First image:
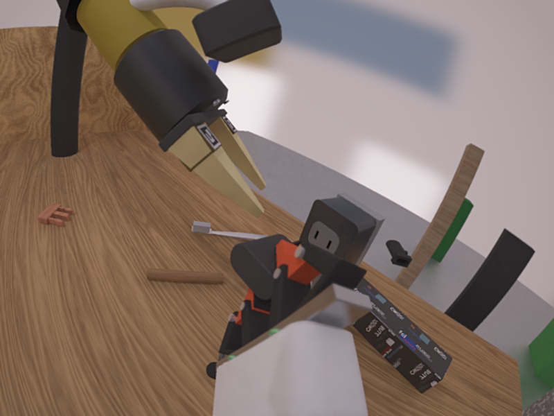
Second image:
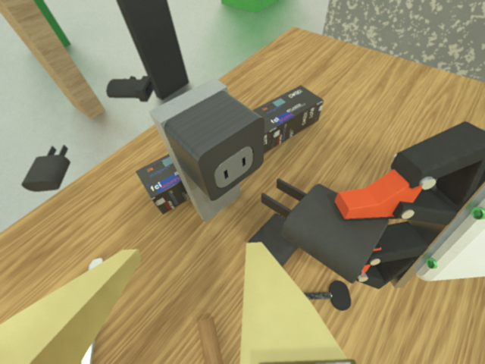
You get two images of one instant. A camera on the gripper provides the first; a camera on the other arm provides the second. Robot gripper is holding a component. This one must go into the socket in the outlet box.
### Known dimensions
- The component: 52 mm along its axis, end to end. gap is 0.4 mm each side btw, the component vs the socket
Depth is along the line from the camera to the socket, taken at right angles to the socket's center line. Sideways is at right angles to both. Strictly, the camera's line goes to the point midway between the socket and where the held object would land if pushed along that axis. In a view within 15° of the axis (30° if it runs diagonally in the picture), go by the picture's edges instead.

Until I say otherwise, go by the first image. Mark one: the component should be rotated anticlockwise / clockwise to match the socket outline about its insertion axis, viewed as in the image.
anticlockwise
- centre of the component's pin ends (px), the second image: (269, 189)
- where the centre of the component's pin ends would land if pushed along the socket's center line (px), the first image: (326, 242)
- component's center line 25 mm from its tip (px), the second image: (312, 215)

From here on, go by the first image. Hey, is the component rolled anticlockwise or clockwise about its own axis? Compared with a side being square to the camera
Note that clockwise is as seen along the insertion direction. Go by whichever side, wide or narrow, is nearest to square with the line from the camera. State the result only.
anticlockwise

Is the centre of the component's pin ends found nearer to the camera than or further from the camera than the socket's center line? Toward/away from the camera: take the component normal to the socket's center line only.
nearer

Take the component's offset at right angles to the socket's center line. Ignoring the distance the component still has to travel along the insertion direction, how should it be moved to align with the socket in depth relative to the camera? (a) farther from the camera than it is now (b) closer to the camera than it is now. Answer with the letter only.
a
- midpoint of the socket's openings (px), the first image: (322, 239)
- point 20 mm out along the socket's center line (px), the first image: (304, 245)
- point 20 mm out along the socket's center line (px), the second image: (260, 190)
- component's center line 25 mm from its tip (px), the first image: (283, 259)
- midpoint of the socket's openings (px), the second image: (235, 168)
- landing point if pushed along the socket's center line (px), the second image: (240, 164)

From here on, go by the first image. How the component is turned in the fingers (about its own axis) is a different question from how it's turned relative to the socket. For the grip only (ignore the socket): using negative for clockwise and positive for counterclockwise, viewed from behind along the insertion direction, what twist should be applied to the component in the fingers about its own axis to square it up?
-10°
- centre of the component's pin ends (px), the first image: (306, 249)

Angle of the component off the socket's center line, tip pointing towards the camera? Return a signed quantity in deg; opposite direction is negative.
-10
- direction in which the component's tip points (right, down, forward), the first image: [0.62, -0.05, 0.79]

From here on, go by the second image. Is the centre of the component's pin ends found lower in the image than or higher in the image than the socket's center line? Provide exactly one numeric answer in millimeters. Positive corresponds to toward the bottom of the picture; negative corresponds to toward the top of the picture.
-4

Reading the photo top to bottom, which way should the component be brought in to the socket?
Toward the bottom

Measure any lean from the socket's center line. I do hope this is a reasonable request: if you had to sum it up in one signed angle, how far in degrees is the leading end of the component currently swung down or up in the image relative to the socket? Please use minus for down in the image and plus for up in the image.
-10°

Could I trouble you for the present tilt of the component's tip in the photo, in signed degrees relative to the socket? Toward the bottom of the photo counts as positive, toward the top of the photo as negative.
+10°

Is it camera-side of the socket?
No.

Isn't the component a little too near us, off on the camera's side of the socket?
No
